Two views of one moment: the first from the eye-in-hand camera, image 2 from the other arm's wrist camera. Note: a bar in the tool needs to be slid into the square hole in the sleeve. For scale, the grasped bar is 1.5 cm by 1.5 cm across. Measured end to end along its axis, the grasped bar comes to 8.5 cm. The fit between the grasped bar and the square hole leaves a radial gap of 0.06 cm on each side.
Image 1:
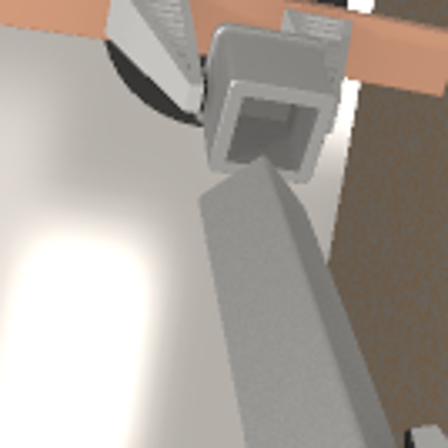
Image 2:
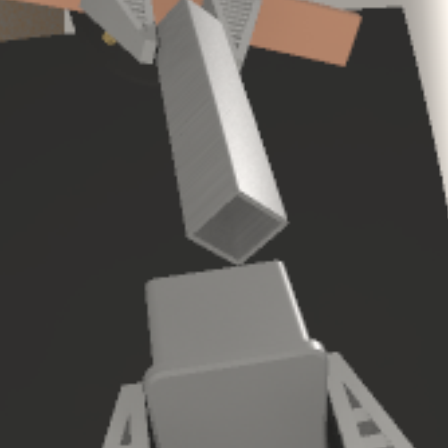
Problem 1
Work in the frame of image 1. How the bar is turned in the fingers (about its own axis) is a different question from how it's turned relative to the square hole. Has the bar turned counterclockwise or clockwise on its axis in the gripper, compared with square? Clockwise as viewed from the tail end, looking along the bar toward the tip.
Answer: Counterclockwise

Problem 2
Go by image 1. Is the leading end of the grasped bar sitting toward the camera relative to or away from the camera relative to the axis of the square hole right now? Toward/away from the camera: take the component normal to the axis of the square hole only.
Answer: Toward

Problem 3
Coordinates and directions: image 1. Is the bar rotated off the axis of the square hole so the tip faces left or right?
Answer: Left

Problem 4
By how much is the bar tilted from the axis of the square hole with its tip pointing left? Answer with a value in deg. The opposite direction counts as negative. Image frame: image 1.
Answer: 3

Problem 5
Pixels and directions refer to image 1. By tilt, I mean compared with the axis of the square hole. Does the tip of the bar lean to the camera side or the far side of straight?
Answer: It leans to the far side, by 9°.

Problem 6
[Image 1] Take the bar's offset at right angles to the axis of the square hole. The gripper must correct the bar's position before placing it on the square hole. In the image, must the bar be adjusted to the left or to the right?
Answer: To the right

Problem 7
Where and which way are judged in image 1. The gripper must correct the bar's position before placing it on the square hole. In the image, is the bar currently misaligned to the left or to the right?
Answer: To the left
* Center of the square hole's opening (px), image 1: (272, 135)
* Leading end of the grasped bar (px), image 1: (252, 205)
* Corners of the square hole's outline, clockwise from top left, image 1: (243, 96), (320, 108), (298, 172), (225, 161)
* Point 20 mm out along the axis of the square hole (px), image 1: (285, 192)
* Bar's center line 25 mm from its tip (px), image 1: (274, 278)
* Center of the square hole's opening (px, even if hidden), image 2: (219, 321)
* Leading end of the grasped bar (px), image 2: (237, 229)
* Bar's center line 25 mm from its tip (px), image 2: (218, 153)
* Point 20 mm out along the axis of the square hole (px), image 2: (205, 254)
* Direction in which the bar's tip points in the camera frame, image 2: [0.07, 0.64, -0.77]
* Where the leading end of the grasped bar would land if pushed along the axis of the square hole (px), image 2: (262, 312)
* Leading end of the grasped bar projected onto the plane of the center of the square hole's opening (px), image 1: (238, 128)

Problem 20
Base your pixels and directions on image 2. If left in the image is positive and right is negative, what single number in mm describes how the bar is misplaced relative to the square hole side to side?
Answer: -7 mm

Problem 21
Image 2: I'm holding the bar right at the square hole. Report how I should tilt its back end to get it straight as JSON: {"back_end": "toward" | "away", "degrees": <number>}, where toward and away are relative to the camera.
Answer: {"back_end": "away", "degrees": 9}

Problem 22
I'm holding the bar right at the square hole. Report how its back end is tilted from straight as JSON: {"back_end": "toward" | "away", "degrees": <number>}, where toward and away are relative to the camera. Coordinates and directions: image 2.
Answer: {"back_end": "toward", "degrees": 9}
